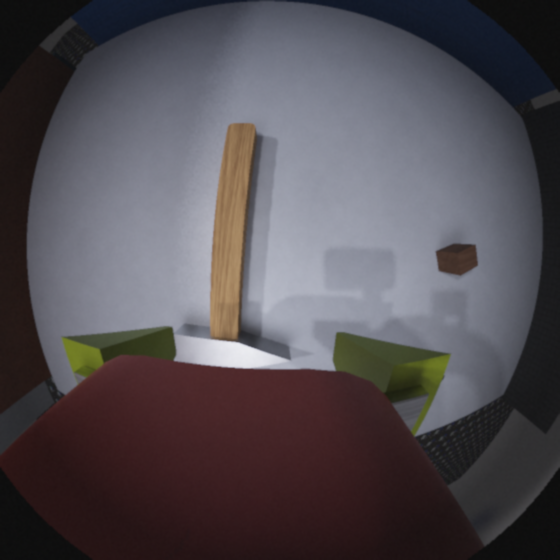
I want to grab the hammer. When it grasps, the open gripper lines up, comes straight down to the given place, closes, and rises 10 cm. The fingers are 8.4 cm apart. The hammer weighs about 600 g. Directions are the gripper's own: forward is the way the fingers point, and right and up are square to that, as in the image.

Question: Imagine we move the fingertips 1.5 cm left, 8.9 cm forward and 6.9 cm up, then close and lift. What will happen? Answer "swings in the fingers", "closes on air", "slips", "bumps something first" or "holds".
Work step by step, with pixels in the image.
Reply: Open fingertips: (200, 224) and (294, 224)
Their height above the table: 0.8 cm
Way in: clear.
The fingers overlap it by 1.3 cm from their tips.
Width at the pads: 2.8 cm
Once gripped, the pads press on it about 10° from head-on.
Weight: about 600 g
Center of mass: (222, 336), 10.4 cm horizontally from the middle of where it's gripped
That's more twist than the pads can resist.
Answer: swings in the fingers

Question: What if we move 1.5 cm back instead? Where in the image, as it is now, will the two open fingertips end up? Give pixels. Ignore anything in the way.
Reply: (161, 353) and (343, 361)

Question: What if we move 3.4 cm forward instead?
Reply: (196, 319) and (320, 322)
